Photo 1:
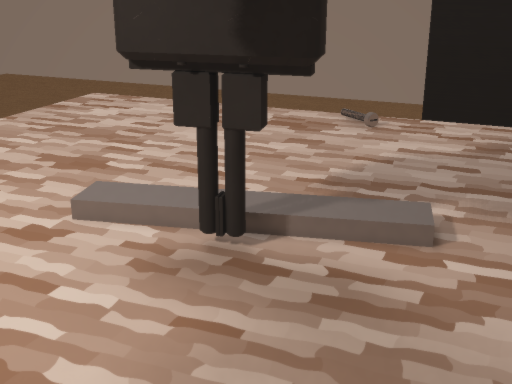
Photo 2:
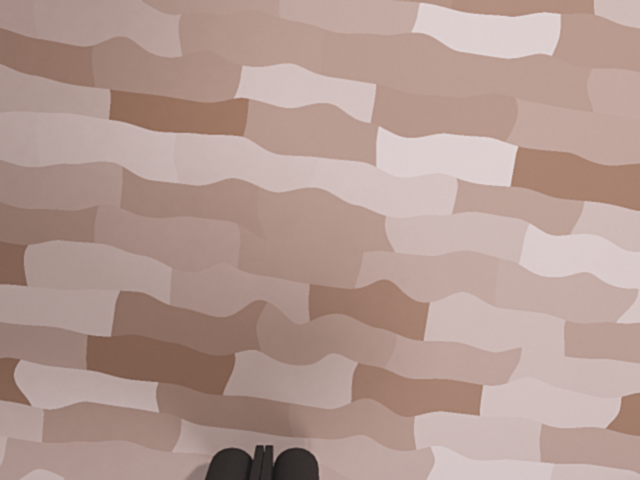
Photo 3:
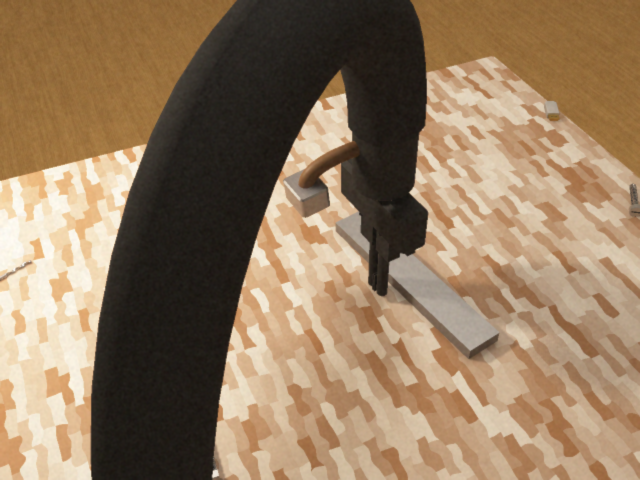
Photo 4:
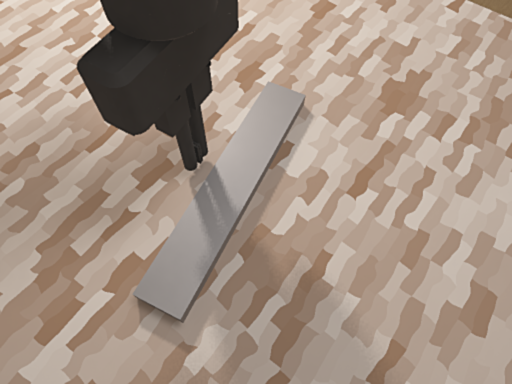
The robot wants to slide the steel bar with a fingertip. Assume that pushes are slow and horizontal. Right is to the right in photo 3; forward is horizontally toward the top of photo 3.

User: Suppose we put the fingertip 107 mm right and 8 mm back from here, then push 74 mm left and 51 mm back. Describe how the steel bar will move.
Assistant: It slides, and turns clockwise by about 30° (seen from above).
